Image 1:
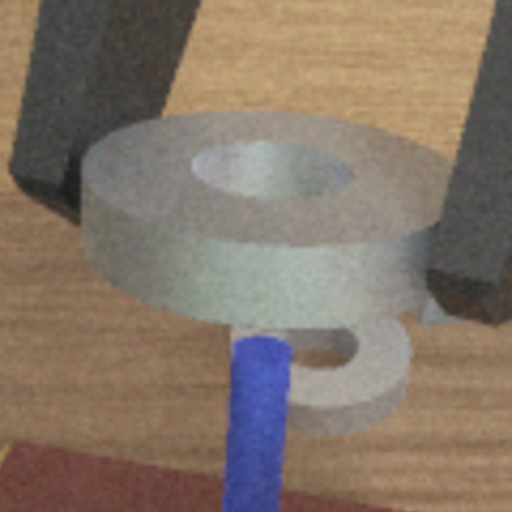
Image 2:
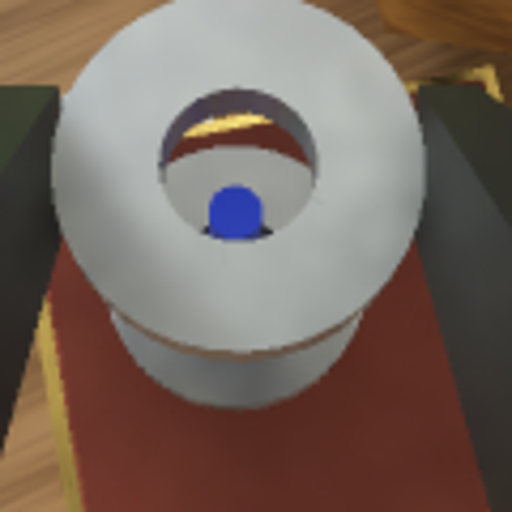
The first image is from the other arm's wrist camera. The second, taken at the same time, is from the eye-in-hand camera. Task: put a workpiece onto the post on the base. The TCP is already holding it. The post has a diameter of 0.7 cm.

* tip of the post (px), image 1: (262, 349)
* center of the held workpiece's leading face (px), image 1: (266, 244)
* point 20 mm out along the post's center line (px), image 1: (273, 190)
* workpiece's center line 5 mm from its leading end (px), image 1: (269, 203)
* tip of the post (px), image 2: (235, 212)
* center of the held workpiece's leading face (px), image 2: (238, 184)
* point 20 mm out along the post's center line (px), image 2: (235, 169)
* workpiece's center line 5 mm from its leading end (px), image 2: (238, 173)
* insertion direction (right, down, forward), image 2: [0.00, 0.28, 0.96]
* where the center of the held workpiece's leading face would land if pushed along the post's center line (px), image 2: (238, 211)
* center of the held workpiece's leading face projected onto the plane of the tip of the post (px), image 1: (259, 349)
